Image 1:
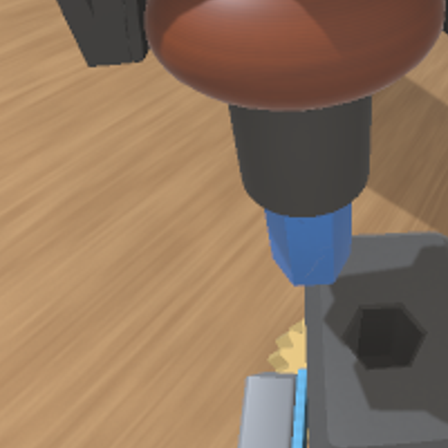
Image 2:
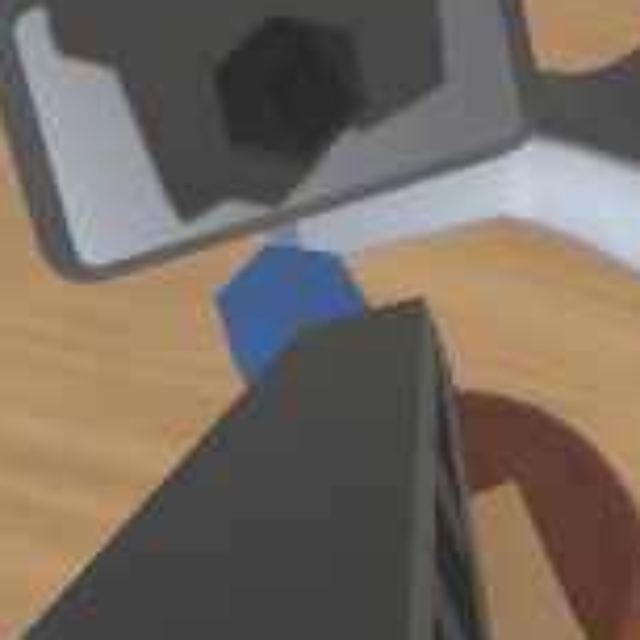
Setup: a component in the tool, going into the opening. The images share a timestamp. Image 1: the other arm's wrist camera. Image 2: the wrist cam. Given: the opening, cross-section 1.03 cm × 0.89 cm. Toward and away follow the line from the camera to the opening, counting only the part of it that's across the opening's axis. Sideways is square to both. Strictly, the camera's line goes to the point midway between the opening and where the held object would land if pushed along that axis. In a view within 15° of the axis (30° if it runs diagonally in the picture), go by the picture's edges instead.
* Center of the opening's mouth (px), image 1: x=384, y=335
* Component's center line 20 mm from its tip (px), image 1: x=303, y=140
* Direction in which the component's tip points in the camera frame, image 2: [-0.29, -0.29, 0.91]
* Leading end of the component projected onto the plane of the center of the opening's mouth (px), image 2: x=247, y=235
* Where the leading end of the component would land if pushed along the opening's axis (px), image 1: x=313, y=304
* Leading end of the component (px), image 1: x=311, y=257

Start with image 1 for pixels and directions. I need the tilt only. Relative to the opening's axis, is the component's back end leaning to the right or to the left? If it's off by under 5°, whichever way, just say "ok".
ok

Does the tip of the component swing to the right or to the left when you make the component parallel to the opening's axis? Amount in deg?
2° left
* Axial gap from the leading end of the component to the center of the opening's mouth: 11.3 mm

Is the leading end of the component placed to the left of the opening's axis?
Yes

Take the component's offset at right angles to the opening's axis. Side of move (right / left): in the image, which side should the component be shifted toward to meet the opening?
Right

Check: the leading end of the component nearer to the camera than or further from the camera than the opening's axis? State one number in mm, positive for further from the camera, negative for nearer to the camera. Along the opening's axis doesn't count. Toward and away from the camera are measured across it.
4.0

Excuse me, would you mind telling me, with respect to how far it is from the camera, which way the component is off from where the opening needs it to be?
Too far from the camera
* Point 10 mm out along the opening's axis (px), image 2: x=326, y=142

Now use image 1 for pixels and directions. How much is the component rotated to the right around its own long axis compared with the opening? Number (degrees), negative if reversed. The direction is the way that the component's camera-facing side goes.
2
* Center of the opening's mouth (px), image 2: x=291, y=90
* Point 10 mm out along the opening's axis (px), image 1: x=391, y=296
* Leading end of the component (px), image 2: x=283, y=304
